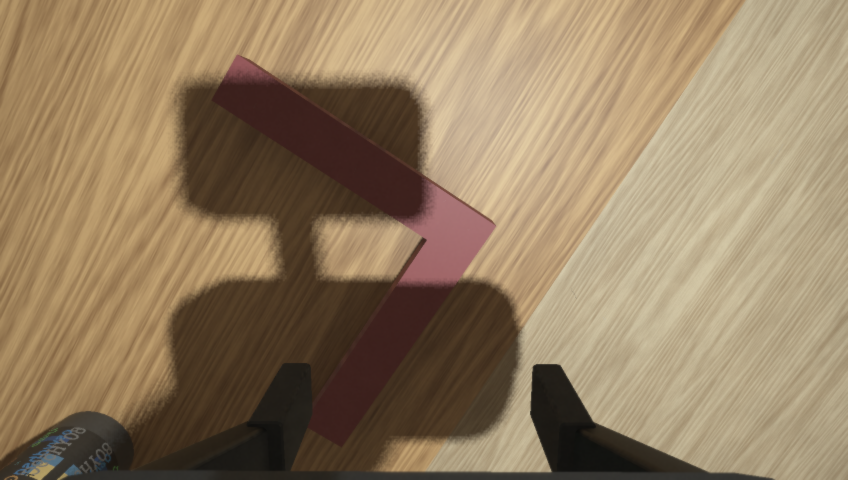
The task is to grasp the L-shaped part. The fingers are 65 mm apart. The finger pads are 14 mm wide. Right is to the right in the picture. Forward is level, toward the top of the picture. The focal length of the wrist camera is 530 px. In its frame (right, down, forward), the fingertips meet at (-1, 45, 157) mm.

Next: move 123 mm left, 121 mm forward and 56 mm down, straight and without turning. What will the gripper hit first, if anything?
Nothing
